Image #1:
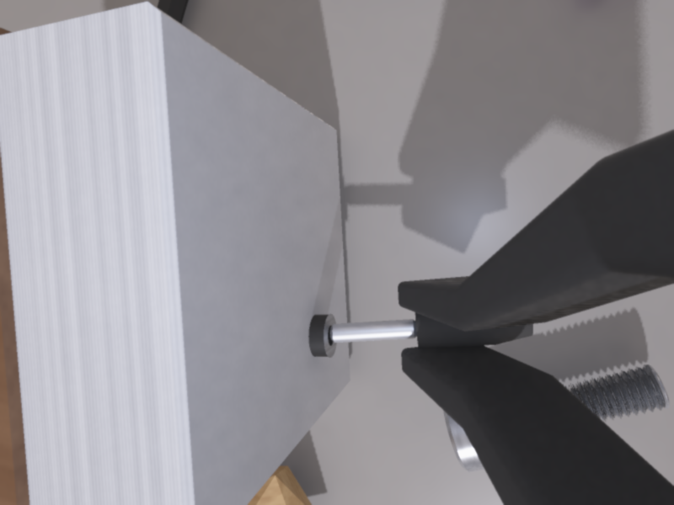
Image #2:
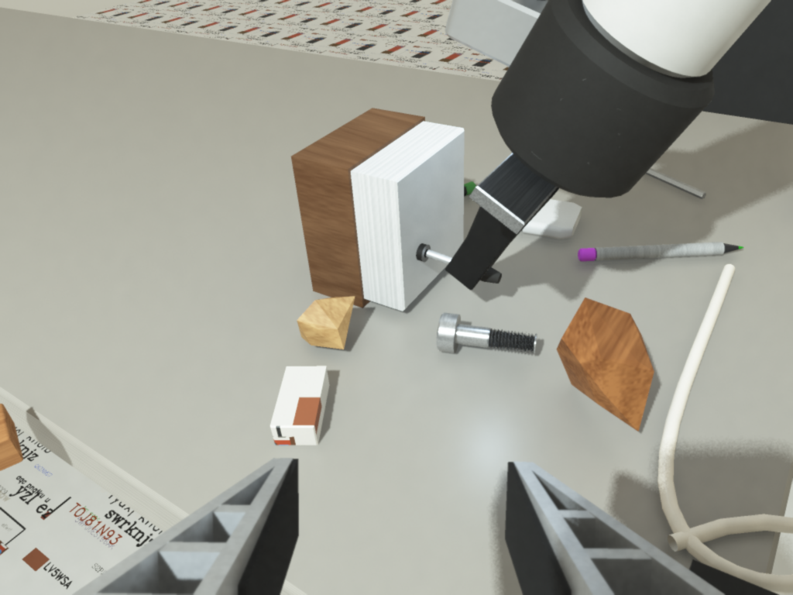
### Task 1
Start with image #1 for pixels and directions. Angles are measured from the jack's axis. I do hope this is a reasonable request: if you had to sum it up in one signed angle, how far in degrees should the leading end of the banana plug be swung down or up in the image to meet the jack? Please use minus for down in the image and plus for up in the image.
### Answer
+3.6°
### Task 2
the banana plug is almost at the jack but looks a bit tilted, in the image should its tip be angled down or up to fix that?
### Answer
its tip should be angled up.
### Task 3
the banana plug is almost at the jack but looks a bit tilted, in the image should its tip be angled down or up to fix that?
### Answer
its tip should be angled up.
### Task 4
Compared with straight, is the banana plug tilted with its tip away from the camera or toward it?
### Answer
It's tilted with its tip toward the camera.
